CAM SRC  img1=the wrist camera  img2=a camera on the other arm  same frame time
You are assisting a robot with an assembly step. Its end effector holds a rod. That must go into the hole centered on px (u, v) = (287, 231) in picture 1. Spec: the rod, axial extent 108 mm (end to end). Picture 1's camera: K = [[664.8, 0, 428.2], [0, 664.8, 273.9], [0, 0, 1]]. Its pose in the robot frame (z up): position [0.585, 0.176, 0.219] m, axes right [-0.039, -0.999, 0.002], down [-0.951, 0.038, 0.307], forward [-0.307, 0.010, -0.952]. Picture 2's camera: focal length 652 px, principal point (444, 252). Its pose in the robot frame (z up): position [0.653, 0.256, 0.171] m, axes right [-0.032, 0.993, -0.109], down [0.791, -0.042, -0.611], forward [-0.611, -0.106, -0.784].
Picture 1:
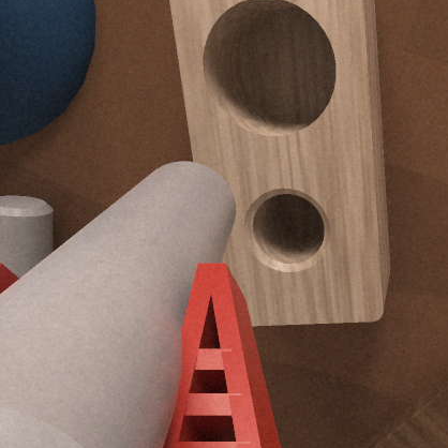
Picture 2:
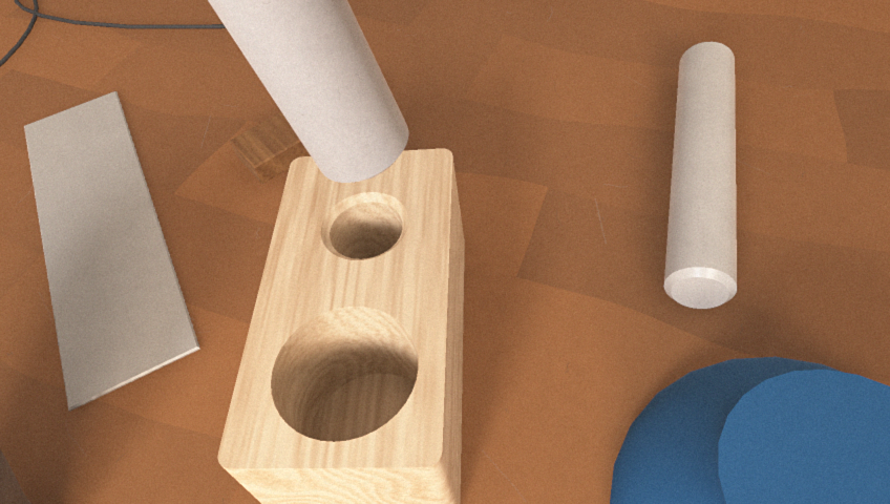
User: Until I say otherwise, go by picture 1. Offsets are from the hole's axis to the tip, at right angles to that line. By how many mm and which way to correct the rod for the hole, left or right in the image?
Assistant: 11.5 mm right

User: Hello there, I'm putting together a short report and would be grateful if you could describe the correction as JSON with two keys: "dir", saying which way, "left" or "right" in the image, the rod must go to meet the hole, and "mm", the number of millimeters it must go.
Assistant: {"dir": "right", "mm": 11.5}

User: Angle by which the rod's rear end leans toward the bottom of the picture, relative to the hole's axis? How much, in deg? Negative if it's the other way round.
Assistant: -1

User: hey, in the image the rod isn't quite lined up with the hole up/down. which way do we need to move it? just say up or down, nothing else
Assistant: down
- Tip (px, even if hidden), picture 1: (188, 206)
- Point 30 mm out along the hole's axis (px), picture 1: (261, 262)
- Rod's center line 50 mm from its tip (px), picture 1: (141, 275)
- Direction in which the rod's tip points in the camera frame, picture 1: [-0.20, -0.29, 0.93]
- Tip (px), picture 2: (366, 153)
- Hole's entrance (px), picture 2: (364, 224)
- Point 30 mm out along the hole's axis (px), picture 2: (337, 141)
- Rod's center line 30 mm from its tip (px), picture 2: (295, 27)
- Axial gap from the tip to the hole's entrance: 41.1 mm
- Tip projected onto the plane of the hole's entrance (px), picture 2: (400, 272)
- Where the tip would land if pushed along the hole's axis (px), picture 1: (240, 174)

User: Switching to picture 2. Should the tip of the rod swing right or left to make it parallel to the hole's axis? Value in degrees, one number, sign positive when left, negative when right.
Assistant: 11

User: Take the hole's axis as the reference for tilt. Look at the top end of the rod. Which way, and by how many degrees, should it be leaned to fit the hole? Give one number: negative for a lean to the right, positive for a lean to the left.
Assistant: -11°

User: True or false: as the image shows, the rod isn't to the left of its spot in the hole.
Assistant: True

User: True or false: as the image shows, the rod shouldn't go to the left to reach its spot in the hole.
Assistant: False

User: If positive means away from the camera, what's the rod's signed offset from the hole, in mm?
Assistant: -18.8 mm

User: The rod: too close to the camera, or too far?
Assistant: Too close
